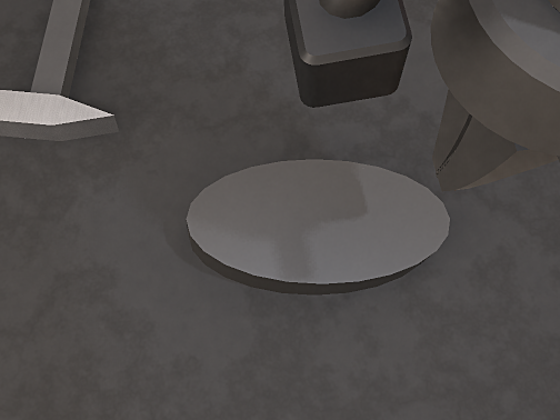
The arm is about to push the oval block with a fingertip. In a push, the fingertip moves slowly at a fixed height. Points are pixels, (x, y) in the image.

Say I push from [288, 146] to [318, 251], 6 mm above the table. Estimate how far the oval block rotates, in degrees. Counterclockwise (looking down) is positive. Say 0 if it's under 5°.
0
